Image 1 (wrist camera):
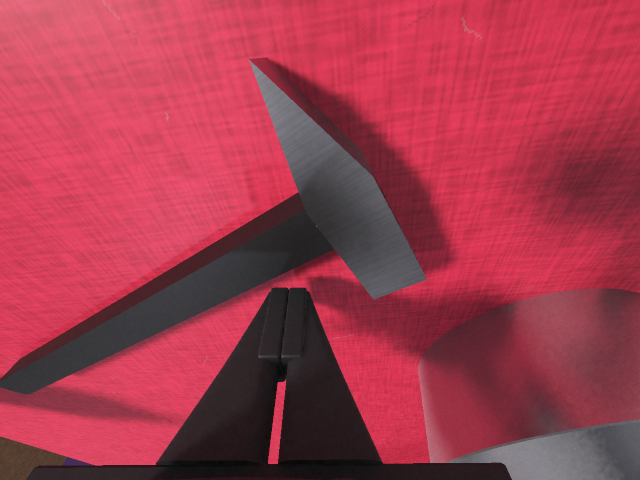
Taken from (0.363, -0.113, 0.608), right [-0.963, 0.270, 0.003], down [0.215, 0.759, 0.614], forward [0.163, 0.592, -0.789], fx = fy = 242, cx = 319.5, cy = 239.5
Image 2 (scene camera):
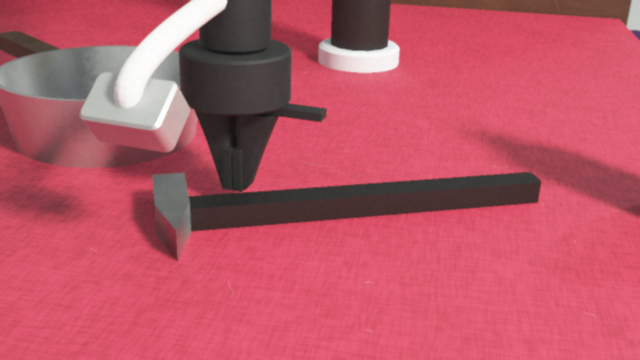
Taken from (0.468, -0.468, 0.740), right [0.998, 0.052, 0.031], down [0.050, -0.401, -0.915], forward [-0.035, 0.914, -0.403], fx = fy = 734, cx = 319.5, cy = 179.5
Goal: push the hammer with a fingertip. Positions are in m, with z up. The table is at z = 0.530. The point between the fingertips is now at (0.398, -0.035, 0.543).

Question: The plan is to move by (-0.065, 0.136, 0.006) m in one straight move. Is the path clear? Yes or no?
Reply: No

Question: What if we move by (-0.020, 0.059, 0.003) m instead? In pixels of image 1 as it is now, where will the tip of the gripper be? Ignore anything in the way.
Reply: (361, 365)

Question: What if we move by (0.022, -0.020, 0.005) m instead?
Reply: (218, 289)
